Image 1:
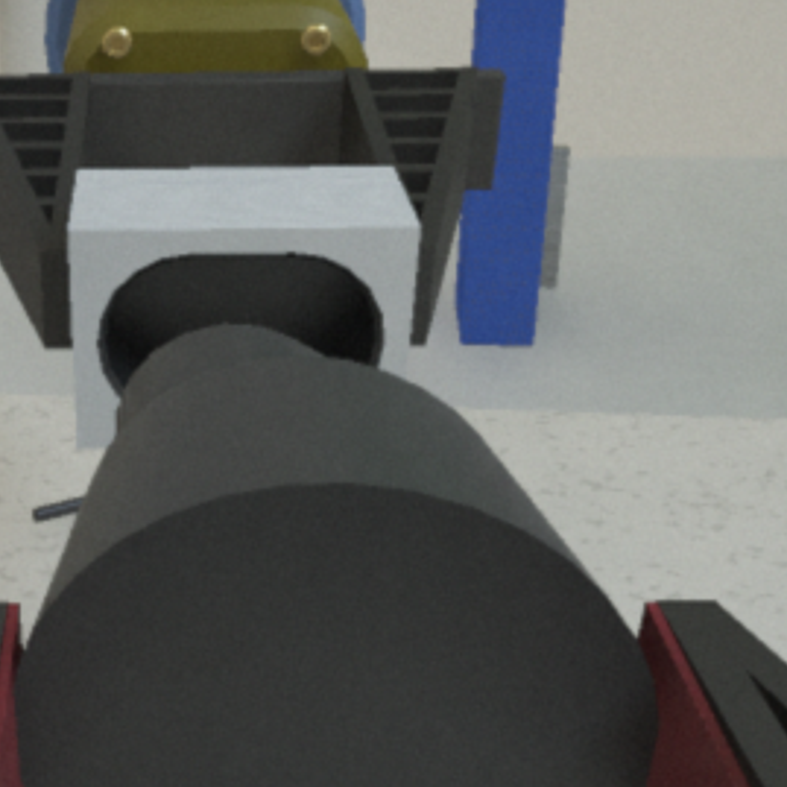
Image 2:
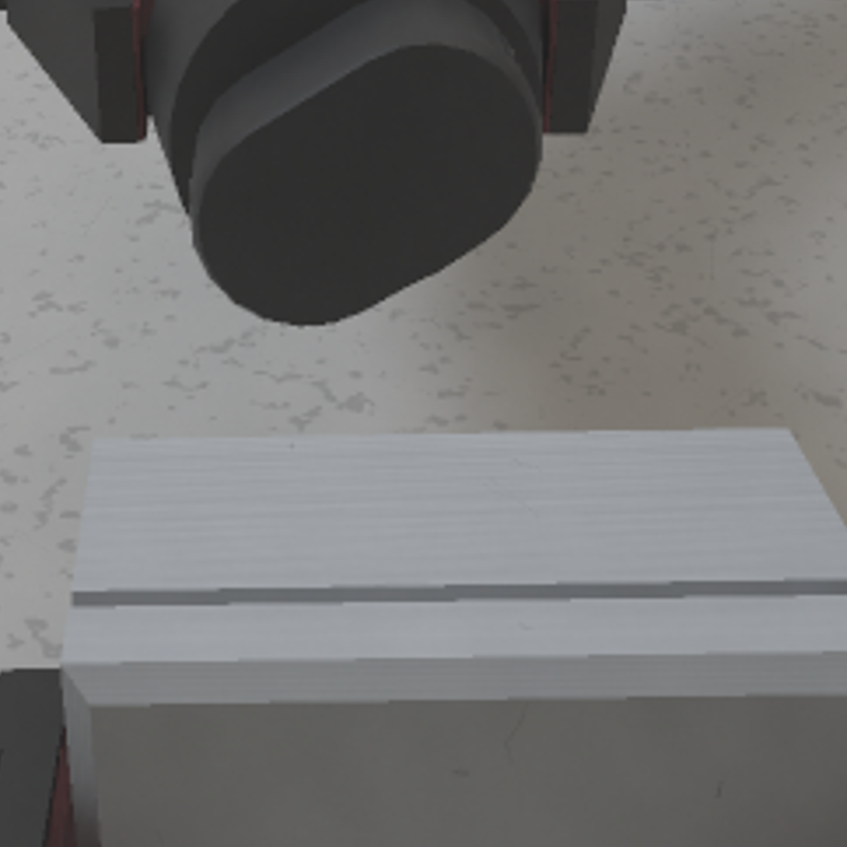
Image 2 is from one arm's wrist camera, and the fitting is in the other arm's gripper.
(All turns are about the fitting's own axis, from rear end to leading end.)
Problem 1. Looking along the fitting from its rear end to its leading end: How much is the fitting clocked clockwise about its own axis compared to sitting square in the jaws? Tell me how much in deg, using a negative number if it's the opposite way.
31
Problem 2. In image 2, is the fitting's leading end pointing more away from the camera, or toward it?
toward
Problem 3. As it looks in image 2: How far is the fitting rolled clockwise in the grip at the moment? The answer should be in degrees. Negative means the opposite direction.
-31
